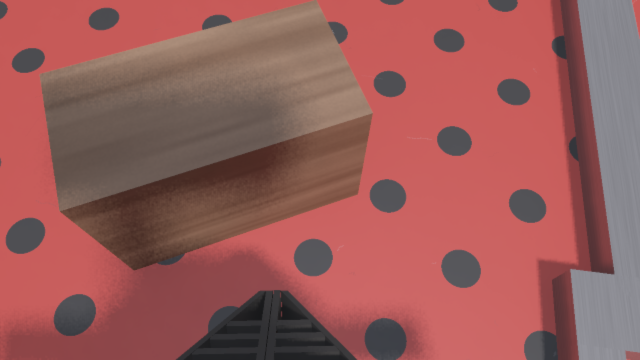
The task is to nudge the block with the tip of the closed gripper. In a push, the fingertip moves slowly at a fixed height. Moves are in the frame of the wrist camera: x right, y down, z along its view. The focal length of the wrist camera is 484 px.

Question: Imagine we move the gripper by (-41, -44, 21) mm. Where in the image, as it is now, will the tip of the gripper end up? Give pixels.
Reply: (138, 139)

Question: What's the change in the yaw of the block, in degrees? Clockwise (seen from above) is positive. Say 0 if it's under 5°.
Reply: 33

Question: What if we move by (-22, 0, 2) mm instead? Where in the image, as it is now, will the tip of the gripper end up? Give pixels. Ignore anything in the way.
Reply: (186, 310)

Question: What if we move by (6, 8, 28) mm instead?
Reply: (303, 312)

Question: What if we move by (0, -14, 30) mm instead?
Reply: (283, 241)

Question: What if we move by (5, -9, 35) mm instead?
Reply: (300, 252)

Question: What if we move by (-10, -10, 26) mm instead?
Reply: (250, 255)
